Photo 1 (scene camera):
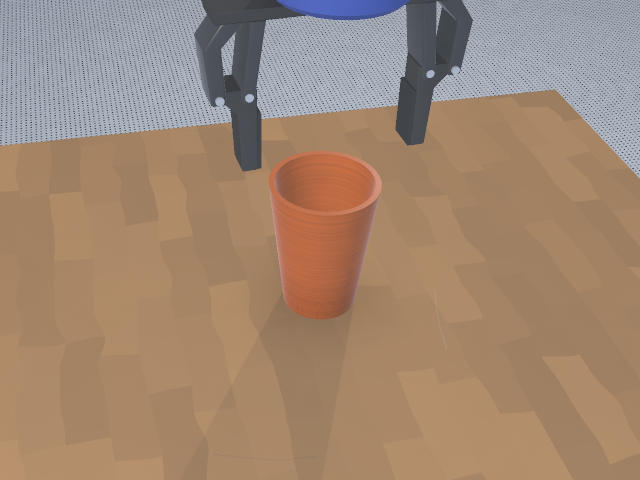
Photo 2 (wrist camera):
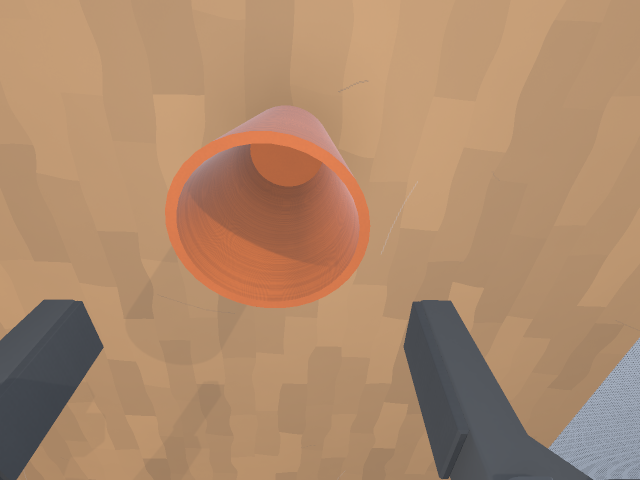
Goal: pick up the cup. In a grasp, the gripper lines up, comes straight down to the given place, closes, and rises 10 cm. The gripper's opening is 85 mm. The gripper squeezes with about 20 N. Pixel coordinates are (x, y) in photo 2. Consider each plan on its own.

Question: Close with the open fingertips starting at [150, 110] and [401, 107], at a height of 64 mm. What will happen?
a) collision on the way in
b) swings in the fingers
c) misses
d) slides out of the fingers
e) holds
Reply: d

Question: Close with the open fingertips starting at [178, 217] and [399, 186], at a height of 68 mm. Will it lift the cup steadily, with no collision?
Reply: Yes.

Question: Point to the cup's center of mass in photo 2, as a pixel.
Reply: [281, 179]

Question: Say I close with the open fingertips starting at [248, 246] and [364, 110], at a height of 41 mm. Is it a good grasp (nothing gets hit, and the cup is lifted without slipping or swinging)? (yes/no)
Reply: yes

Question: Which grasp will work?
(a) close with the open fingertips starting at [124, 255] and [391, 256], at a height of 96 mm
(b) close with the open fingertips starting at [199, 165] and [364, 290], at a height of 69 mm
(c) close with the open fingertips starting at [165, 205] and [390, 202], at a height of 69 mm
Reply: (c)

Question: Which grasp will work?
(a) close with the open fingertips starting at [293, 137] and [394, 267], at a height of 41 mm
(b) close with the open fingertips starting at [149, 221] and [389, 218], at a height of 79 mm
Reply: (b)

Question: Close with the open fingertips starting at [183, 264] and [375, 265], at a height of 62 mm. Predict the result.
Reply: It slips out as the fingers close.

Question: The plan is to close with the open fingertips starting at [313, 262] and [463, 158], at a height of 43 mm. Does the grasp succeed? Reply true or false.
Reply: false

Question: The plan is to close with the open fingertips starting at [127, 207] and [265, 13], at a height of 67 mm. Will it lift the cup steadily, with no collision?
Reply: No

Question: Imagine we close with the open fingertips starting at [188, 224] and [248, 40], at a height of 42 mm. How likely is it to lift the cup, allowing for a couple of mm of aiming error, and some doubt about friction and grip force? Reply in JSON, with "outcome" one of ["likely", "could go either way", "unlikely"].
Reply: {"outcome": "could go either way"}
